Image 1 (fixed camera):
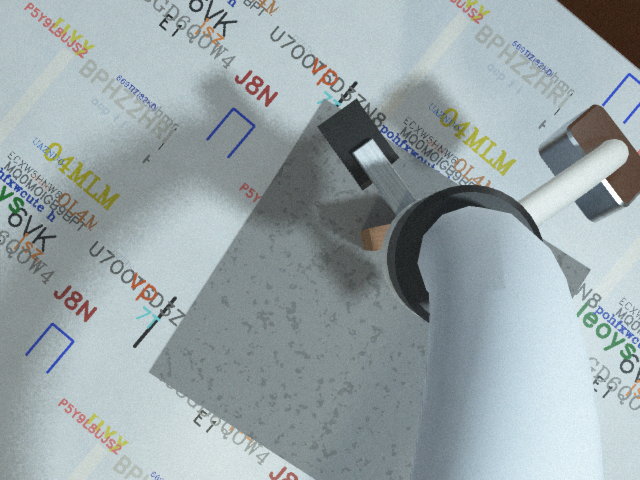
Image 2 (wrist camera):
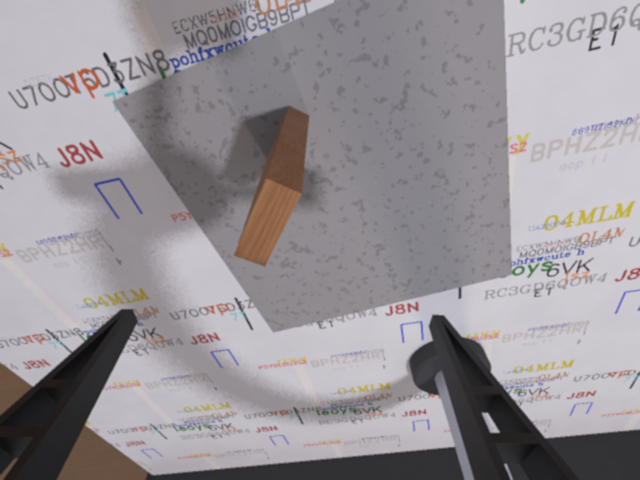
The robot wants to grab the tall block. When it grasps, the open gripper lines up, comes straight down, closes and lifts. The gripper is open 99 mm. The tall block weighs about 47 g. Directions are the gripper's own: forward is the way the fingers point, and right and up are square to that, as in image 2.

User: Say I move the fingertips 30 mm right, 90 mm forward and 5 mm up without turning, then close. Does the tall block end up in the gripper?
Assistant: No

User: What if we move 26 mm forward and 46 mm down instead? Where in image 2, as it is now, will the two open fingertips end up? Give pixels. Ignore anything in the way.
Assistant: [189, 338] and [394, 342]
